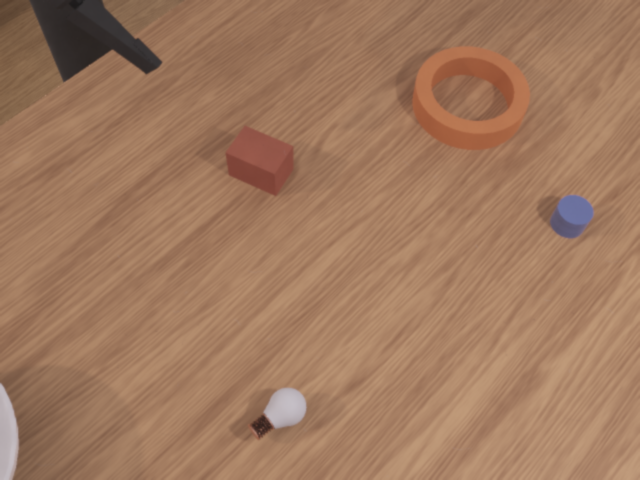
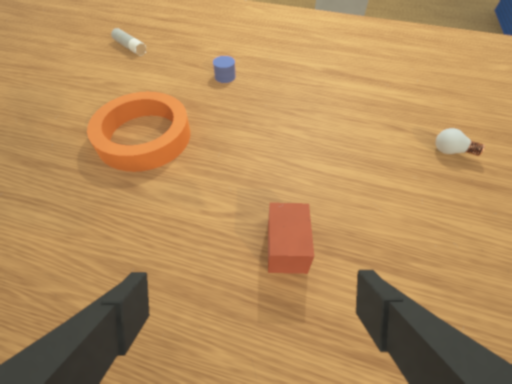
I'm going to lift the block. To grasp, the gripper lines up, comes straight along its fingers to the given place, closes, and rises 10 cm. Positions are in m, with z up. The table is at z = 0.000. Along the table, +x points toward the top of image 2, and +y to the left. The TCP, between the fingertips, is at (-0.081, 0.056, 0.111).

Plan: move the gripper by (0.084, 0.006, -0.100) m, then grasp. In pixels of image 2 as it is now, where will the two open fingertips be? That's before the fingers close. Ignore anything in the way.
(196, 233) and (297, 232)

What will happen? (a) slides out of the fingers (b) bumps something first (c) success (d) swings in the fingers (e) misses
b

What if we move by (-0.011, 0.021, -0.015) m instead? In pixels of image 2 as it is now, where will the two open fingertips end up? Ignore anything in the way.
(105, 331) and (304, 329)

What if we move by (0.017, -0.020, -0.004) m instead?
(202, 260) and (390, 258)

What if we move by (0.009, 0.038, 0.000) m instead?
(66, 272) and (265, 270)

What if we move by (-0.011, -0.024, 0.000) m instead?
(203, 321) and (420, 319)
